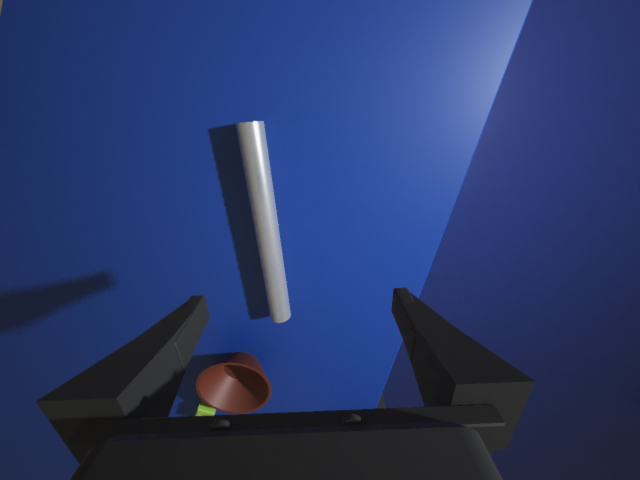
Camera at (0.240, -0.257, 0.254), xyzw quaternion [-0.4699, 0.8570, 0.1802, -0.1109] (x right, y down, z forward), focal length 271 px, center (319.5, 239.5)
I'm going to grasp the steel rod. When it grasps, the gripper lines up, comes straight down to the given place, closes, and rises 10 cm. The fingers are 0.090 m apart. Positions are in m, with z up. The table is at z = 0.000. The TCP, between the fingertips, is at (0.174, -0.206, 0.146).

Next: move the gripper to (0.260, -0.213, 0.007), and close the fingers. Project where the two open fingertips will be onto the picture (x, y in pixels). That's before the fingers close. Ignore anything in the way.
(203, 127) and (311, 123)

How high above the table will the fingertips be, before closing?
0.007 m

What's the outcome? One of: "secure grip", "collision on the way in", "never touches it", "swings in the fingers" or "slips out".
swings in the fingers
